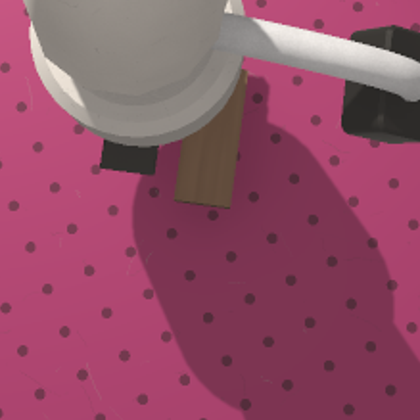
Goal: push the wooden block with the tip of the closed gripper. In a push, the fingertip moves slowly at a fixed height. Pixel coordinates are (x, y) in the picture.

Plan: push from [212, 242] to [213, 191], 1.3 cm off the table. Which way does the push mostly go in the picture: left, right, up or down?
up

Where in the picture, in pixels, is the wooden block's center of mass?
[211, 136]

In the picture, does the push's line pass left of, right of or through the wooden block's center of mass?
Through it

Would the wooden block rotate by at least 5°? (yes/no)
no
